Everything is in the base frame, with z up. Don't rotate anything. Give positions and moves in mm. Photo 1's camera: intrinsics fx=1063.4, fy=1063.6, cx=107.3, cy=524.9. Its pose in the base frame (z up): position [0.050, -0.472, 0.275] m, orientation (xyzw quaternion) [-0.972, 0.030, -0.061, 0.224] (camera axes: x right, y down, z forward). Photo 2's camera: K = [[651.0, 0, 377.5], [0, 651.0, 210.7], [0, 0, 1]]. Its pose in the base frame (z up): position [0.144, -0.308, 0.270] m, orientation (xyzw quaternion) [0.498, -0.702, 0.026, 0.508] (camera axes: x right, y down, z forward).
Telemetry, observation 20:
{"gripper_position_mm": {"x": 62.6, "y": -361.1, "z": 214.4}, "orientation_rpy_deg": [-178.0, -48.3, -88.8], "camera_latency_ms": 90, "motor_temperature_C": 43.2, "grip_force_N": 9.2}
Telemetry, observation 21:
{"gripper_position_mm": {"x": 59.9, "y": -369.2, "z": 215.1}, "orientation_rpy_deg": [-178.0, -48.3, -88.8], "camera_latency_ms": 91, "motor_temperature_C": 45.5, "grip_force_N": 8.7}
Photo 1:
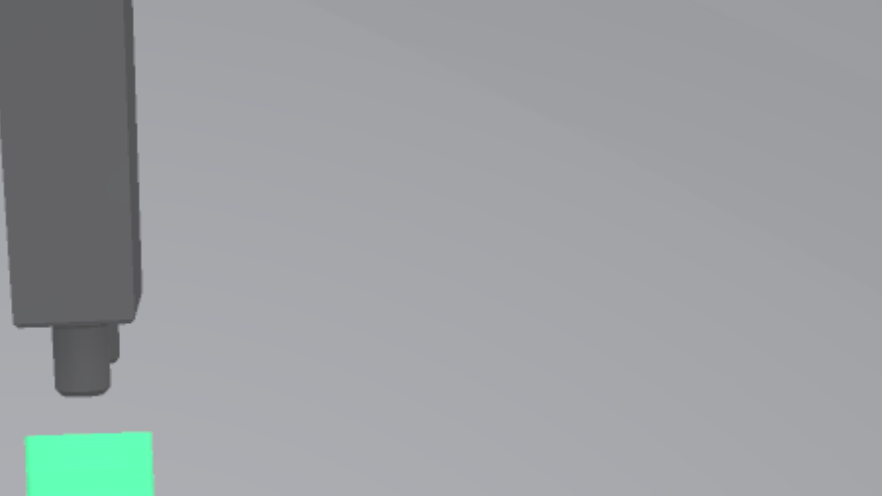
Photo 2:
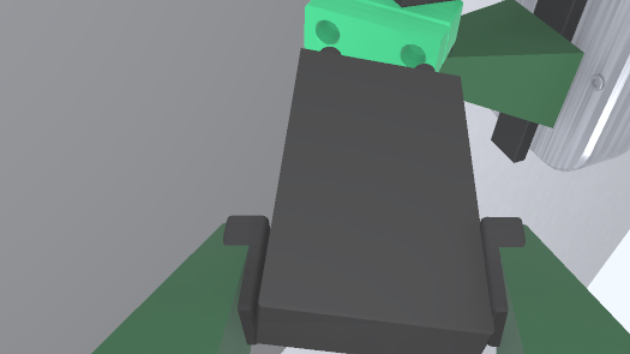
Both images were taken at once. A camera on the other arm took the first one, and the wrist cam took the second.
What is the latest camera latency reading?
91 ms
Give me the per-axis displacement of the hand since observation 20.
{"x": -2.7, "y": -8.1, "z": 0.7}
